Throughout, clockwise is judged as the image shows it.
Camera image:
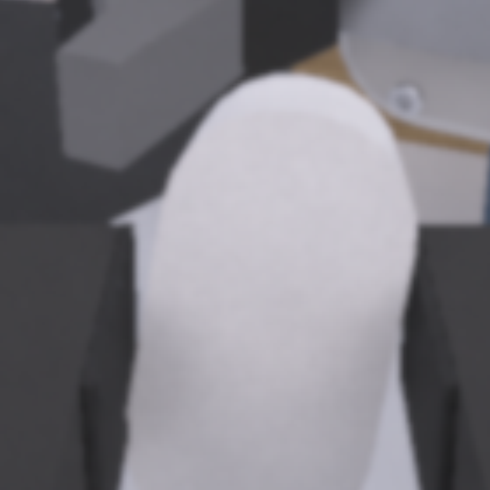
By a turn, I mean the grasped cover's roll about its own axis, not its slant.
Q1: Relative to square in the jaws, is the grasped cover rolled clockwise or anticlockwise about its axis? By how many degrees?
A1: Clockwise, 10°

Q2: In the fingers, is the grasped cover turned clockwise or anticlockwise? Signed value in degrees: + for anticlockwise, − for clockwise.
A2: -10
